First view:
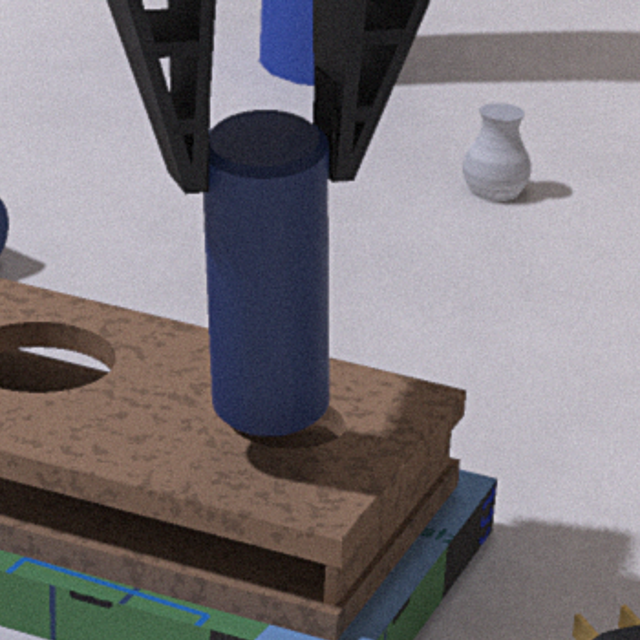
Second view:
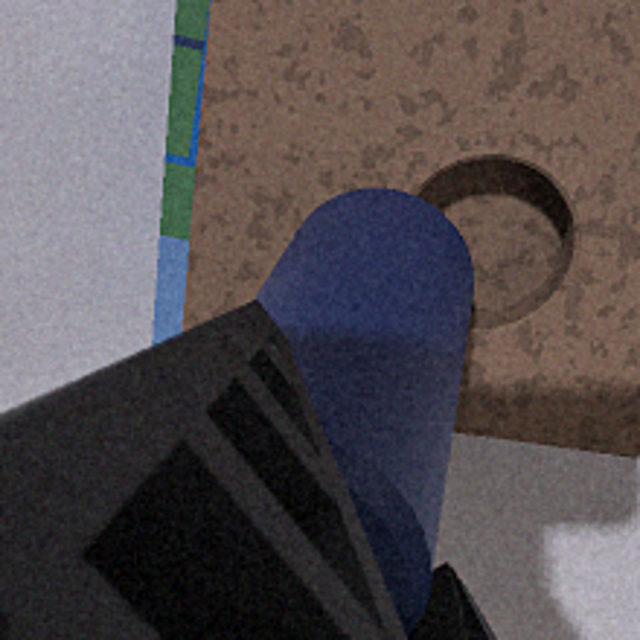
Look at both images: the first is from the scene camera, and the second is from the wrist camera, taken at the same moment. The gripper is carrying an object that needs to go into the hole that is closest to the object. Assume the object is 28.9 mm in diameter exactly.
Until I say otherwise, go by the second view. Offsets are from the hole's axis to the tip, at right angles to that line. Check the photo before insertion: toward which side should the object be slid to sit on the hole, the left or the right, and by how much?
The right, 17 mm
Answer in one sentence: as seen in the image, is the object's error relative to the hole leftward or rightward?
Its error is leftward.
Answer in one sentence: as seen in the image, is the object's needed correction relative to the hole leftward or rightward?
Its needed correction is rightward.
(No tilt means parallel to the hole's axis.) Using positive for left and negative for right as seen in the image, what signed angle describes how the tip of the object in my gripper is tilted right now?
-9°
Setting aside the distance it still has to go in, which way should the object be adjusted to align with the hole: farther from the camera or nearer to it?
Farther
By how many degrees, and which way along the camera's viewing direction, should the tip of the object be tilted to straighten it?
3° toward the camera
